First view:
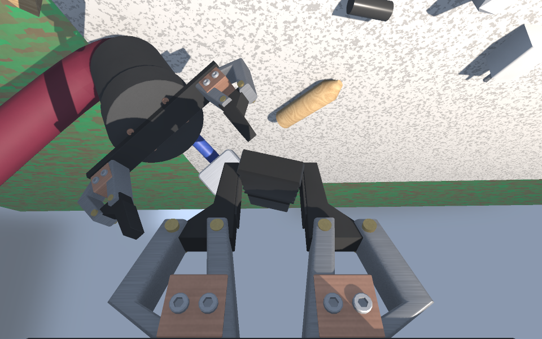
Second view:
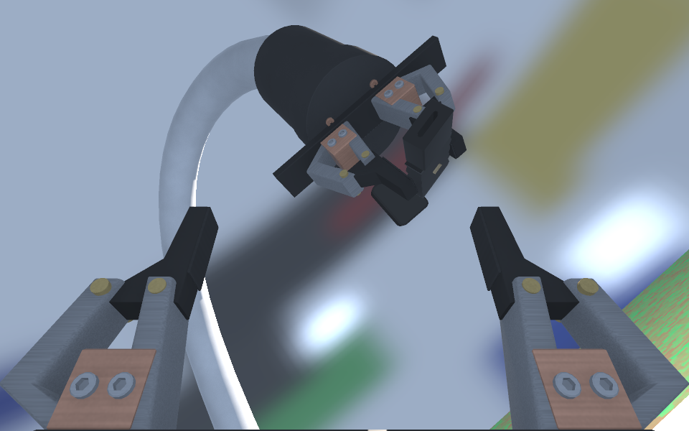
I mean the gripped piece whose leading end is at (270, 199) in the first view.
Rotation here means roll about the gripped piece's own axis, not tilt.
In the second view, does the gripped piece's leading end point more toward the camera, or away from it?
toward

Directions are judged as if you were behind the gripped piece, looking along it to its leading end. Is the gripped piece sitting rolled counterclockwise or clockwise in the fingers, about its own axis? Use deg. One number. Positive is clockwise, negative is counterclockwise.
13
